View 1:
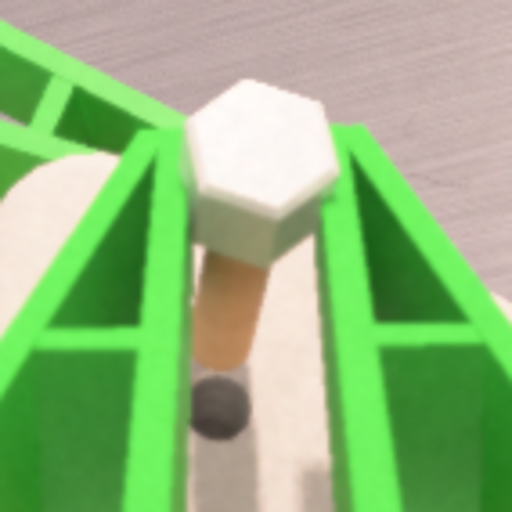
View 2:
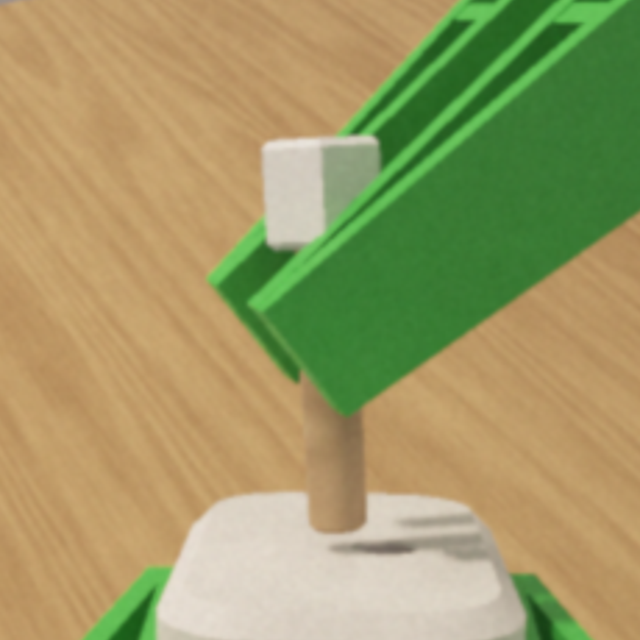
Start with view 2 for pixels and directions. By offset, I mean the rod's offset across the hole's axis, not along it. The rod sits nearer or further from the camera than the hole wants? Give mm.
Nearer, 1.4 mm.
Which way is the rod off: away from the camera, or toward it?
toward
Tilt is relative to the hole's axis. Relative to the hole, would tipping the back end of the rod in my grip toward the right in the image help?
Yes
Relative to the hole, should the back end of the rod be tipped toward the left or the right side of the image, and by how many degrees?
Toward the right side, 4 degrees
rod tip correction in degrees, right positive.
-4
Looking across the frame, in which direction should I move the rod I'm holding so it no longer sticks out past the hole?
To the right.
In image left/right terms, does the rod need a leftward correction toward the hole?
No
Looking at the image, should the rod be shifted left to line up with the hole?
No
